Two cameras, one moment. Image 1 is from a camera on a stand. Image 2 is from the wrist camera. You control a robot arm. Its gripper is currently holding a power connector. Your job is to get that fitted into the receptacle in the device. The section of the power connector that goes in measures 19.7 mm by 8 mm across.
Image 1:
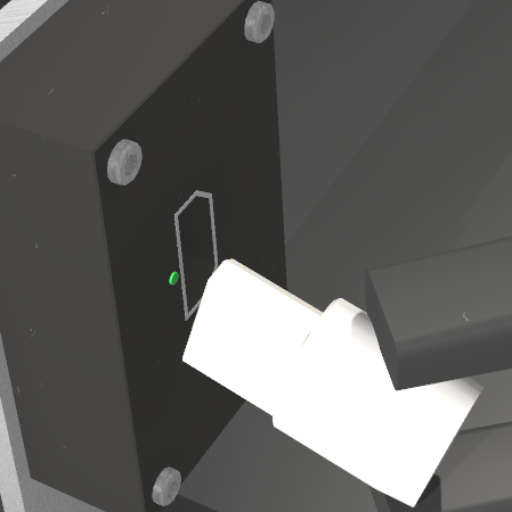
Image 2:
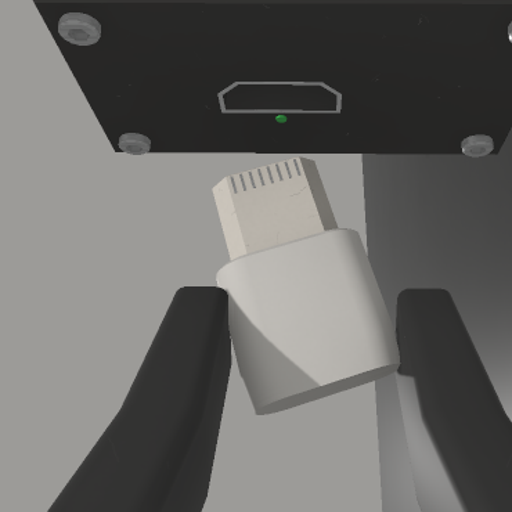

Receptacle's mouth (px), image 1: [197, 249]
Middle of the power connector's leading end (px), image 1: [207, 303]
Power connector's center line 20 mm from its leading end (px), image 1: [326, 375]
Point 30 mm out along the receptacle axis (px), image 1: [373, 312]
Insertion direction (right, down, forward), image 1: [-0.86, -0.30, 0.42]
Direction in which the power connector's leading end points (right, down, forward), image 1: [-0.84, -0.50, 0.19]
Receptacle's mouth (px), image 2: [279, 97]
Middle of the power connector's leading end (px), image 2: [263, 175]
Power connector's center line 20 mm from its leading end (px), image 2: [294, 274]
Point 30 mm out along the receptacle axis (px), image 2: [274, 259]
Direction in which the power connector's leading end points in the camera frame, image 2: [-0.29, -0.83, 0.48]
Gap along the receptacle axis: 9.5 mm
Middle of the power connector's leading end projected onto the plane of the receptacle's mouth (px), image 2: [265, 131]
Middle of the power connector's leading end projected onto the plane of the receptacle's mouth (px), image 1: [152, 283]
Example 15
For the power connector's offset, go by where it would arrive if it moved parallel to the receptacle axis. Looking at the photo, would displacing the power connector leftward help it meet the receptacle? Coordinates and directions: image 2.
No
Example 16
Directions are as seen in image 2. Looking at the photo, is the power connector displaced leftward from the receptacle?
Yes
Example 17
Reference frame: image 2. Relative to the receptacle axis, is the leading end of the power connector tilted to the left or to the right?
Left
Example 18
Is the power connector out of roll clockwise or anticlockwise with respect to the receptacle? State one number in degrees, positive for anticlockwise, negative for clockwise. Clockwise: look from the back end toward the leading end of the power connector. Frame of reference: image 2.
0
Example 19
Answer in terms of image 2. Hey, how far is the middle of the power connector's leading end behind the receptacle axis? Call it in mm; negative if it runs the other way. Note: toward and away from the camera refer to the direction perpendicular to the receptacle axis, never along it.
12.4
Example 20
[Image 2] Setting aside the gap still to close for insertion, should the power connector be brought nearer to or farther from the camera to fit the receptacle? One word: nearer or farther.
nearer
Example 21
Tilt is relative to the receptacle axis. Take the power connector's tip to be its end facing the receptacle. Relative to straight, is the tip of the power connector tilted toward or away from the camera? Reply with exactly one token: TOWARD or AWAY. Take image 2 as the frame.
AWAY
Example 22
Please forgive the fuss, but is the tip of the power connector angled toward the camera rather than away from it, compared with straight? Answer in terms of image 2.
No
